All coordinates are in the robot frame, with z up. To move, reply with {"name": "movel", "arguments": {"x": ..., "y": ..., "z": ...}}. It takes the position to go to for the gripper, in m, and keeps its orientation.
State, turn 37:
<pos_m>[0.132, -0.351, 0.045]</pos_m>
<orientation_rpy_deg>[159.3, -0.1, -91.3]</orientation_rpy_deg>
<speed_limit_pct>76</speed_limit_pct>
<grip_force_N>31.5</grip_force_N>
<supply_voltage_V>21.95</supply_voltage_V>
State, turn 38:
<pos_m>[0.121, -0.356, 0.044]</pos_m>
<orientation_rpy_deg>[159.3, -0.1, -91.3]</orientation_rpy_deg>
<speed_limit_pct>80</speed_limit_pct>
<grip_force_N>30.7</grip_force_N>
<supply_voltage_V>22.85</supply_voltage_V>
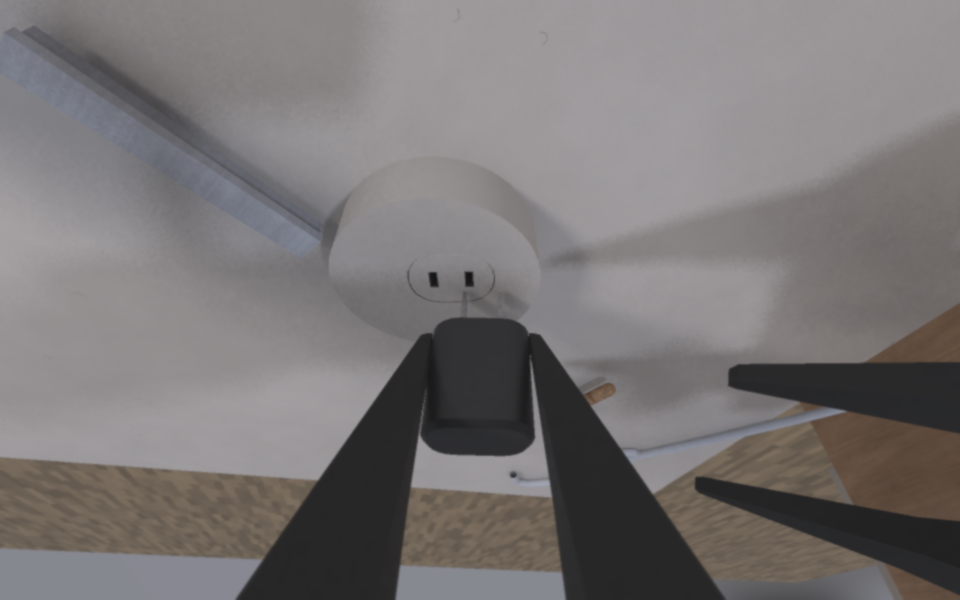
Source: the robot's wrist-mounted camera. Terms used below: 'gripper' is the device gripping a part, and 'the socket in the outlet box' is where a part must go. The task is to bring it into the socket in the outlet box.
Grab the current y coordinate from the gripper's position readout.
-0.356

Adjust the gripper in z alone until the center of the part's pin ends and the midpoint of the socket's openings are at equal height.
{"name": "movel", "arguments": {"x": 0.121, "y": -0.356, "z": 0.042}}
